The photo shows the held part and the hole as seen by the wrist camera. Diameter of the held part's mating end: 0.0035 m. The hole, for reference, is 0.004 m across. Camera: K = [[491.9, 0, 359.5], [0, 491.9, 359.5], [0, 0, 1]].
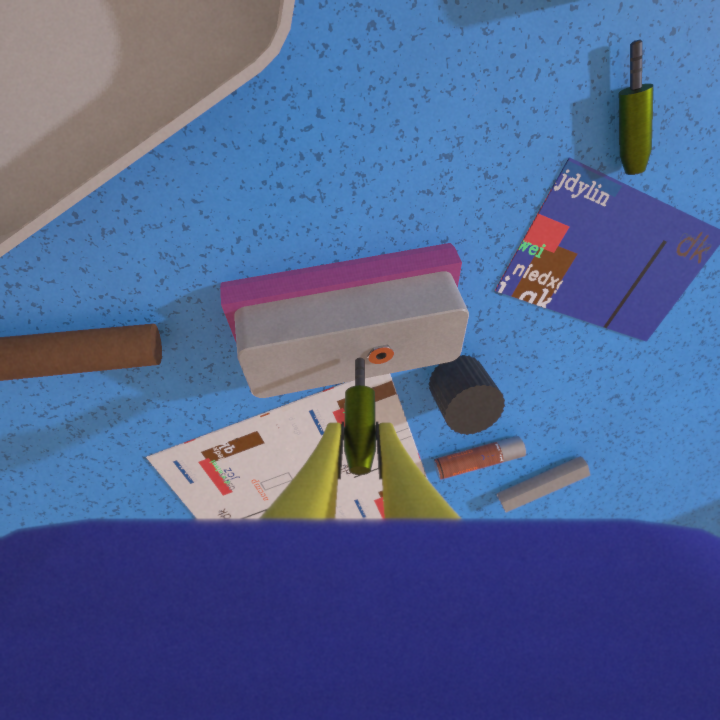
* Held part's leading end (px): (359, 359)
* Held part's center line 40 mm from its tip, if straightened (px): (387, 463)

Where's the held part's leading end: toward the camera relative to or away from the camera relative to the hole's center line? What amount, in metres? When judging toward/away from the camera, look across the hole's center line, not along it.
Toward, 0.0037 m

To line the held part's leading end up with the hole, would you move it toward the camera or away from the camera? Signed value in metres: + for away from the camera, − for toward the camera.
0.0037

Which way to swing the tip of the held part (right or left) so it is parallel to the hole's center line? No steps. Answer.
Left
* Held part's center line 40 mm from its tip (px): (359, 466)
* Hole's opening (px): (381, 355)
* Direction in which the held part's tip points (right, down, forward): [0.00, -0.81, 0.59]
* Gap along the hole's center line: 0.0017 m
